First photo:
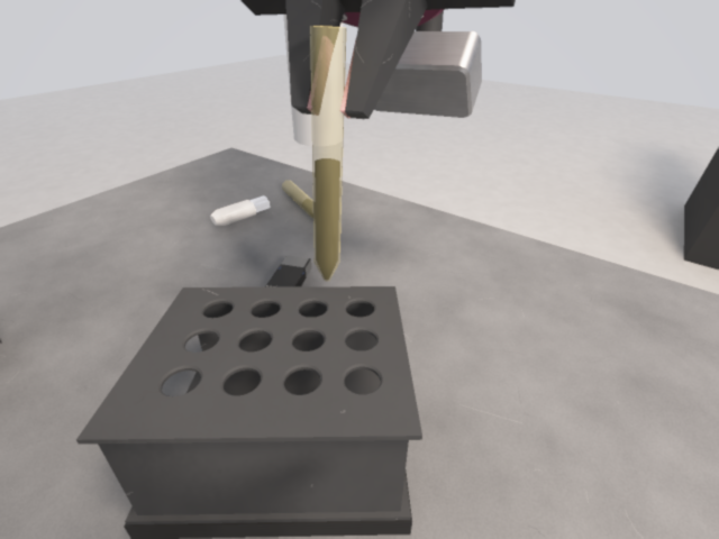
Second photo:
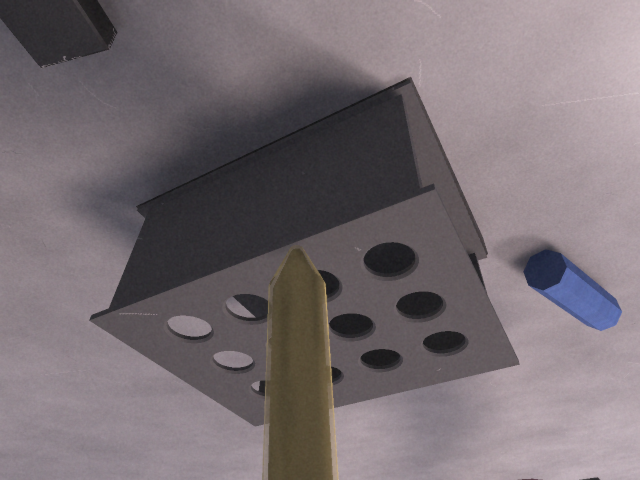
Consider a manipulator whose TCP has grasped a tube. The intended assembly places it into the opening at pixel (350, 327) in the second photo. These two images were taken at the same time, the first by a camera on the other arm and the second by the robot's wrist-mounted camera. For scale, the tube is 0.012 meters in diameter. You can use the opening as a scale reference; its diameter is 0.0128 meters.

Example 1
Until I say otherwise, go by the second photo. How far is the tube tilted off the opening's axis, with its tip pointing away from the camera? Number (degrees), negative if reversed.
-1.4
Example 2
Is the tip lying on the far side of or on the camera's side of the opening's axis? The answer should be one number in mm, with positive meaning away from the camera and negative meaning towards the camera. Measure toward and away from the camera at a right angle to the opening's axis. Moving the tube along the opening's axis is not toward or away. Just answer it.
-36.3
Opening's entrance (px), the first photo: x=308, y=339
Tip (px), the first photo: x=326, y=279
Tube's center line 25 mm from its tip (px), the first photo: x=327, y=233
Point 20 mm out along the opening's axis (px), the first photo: x=304, y=297
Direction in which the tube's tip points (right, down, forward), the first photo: [-0.05, 0.83, 0.55]
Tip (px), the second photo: x=296, y=249
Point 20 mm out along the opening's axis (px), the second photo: x=352, y=393
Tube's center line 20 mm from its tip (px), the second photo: x=297, y=325
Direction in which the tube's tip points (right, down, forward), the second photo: [-0.07, -0.73, 0.68]
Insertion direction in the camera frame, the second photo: [0.00, -0.72, 0.70]
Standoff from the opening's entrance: 3.4 mm
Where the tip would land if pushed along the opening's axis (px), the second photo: x=297, y=238
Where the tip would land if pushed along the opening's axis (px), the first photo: x=327, y=285
